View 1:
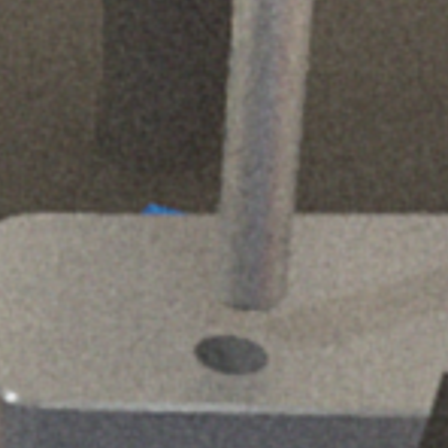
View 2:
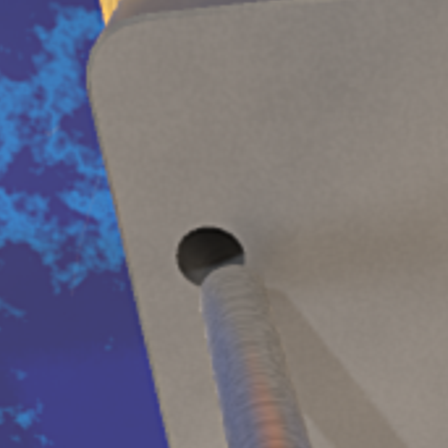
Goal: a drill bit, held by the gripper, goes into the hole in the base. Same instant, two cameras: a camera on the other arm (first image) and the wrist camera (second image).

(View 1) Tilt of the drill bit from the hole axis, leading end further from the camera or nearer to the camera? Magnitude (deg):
11.4° nearer
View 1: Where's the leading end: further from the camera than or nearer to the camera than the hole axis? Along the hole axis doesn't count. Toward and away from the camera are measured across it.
further
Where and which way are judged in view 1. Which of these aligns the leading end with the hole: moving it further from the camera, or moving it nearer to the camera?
nearer
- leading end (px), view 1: (248, 301)
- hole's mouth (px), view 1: (230, 354)
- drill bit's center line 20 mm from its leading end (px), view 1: (260, 157)
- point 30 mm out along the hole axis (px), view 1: (252, 151)
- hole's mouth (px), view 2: (210, 258)
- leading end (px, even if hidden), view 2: (232, 292)
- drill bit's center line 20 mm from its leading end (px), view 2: (250, 367)
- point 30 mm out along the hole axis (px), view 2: (185, 370)
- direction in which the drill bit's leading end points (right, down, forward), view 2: [-0.18, -0.56, 0.81]
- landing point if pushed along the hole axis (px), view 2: (236, 271)
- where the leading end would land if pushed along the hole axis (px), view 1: (244, 341)
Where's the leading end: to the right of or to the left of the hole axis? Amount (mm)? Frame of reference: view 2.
3.9 mm right
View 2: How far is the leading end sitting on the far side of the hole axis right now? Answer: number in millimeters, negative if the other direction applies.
1.1
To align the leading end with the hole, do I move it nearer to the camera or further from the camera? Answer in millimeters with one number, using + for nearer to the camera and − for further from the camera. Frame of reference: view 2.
1.1
